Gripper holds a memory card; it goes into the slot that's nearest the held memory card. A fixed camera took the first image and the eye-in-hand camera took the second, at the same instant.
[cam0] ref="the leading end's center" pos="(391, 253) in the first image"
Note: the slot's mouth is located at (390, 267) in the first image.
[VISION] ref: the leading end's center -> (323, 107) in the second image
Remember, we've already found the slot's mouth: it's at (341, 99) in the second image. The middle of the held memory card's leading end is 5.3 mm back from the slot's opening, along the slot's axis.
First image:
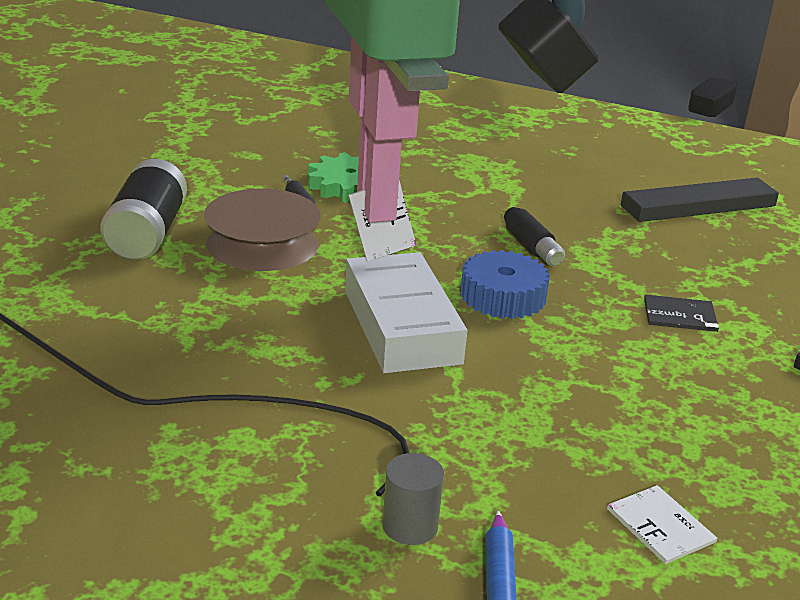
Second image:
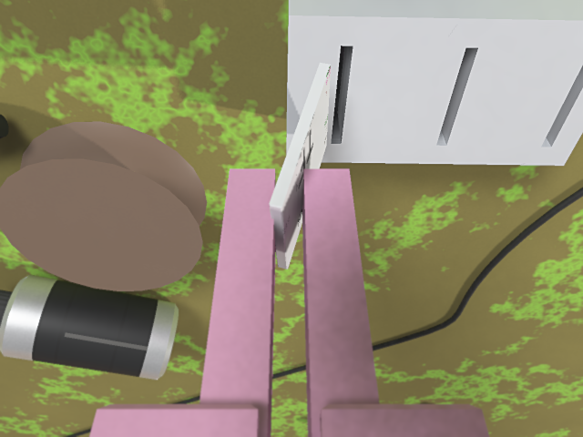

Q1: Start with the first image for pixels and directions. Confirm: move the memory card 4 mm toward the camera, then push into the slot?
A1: No. Tilt the memory card's tail end 18.3° right and 11.4° toward the camera, pivoting on its leading end. Then make that move, and guide it straight in.

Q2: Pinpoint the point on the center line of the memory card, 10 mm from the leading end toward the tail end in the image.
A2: (386, 232)

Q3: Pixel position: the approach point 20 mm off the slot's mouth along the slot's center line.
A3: (393, 229)

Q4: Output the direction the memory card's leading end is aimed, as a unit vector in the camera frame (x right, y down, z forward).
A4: [0.25, 0.91, 0.33]

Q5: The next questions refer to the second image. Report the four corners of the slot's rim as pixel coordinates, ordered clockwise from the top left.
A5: (340, 45), (353, 45), (341, 144), (330, 143)

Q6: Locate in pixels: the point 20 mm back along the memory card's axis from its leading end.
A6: (297, 186)

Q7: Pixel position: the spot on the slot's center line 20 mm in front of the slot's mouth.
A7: (348, 158)

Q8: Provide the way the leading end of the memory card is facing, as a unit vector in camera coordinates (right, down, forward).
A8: [0.28, -0.84, 0.46]

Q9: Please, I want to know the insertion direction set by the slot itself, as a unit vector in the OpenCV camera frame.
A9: [0.00, -0.73, 0.68]

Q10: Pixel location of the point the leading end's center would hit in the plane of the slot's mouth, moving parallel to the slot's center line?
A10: (322, 93)

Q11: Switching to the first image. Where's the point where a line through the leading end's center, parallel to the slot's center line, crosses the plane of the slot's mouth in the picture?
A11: (390, 263)

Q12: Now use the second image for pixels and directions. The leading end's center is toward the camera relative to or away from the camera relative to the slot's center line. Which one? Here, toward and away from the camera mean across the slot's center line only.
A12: Toward
